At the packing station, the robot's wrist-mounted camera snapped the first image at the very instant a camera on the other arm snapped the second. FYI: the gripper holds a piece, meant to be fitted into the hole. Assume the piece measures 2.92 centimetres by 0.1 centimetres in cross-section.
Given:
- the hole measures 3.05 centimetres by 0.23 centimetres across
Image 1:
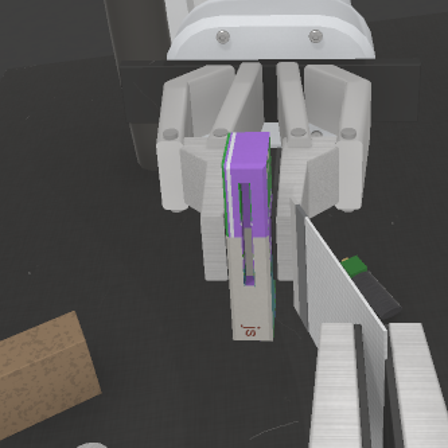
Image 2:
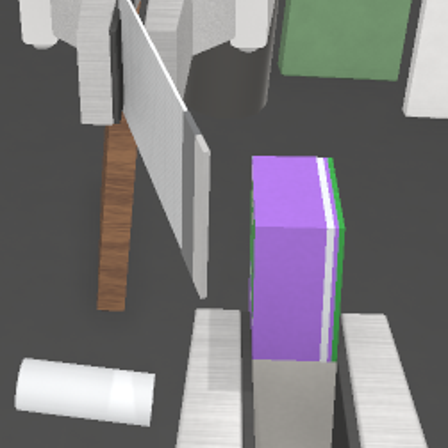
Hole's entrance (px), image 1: [247, 236]
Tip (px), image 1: [294, 252]
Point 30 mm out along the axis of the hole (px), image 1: [235, 326]
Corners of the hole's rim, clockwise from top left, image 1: [239, 184], [249, 184], [254, 286], [245, 286]
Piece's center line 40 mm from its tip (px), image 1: [361, 362]
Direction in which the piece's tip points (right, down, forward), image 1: [-0.31, -0.27, 0.91]
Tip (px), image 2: [205, 228]
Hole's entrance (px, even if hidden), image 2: [287, 274]
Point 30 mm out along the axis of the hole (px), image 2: [277, 156]
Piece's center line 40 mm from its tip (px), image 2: [135, 79]
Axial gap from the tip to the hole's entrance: 8.0 mm
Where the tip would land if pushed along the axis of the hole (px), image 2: [204, 263]
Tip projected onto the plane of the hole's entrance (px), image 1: [294, 231]
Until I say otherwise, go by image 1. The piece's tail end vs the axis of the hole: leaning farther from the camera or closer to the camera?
Closer
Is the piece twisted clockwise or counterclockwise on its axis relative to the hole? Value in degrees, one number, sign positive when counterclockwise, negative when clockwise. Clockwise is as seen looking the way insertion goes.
0
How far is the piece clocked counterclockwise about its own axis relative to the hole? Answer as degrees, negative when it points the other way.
0
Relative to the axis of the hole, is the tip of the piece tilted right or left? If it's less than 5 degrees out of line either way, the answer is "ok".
Left
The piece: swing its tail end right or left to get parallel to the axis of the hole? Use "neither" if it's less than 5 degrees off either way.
Left
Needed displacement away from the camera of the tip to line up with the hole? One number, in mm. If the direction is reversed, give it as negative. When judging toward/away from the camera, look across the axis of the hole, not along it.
2.7
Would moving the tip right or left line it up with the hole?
Left
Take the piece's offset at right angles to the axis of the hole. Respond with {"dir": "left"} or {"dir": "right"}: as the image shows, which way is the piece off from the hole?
{"dir": "right"}
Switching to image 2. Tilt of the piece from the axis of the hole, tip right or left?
Right
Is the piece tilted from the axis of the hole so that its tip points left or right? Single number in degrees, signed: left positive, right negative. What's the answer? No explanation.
-19
